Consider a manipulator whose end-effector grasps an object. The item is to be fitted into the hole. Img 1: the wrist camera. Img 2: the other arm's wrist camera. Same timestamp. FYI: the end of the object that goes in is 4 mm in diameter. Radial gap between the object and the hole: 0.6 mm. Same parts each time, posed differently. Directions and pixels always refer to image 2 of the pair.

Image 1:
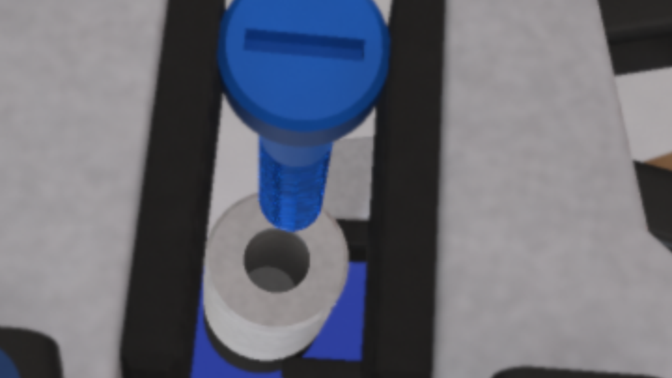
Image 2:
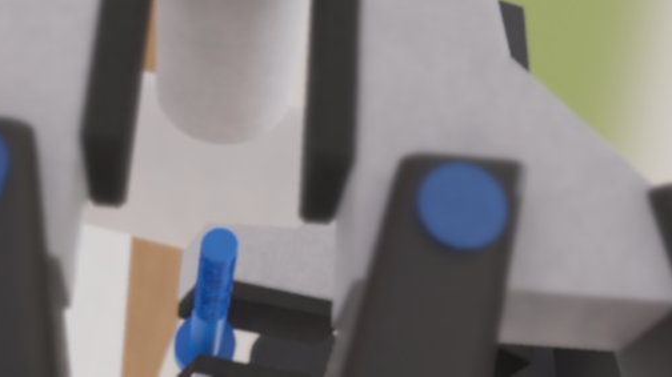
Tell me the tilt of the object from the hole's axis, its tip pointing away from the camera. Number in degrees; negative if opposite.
-2

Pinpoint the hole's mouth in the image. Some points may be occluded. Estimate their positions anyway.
[223, 89]

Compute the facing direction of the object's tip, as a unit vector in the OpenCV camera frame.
[0.13, -0.58, -0.81]

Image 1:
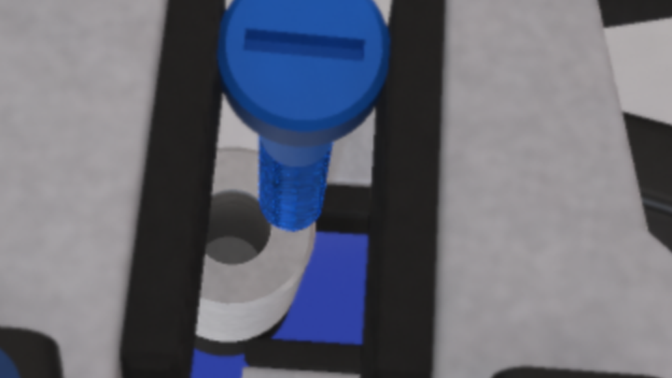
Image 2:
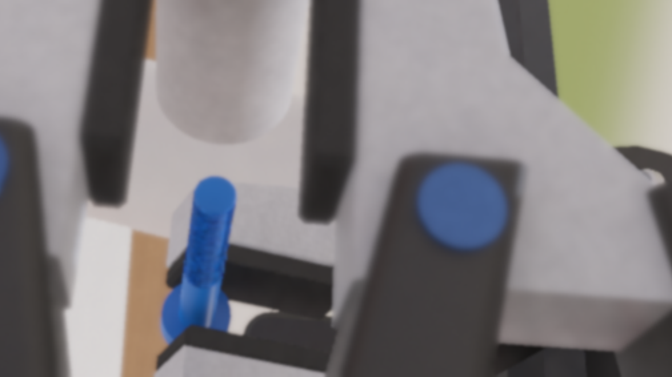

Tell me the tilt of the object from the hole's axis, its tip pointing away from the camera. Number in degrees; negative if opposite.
-2

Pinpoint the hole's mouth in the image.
[223, 89]

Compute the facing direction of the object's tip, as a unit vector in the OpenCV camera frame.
[0.14, -0.58, -0.80]

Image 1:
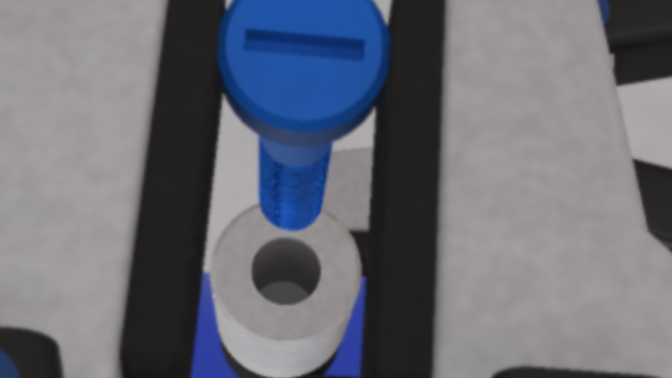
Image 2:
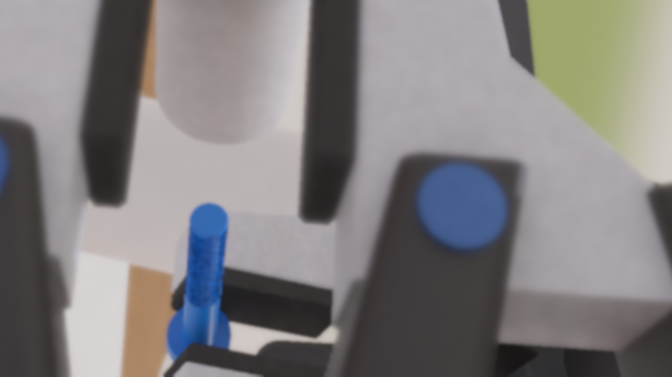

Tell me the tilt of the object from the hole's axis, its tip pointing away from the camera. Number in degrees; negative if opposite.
0

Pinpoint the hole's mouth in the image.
[223, 89]

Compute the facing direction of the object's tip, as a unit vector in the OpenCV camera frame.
[0.11, -0.61, -0.79]
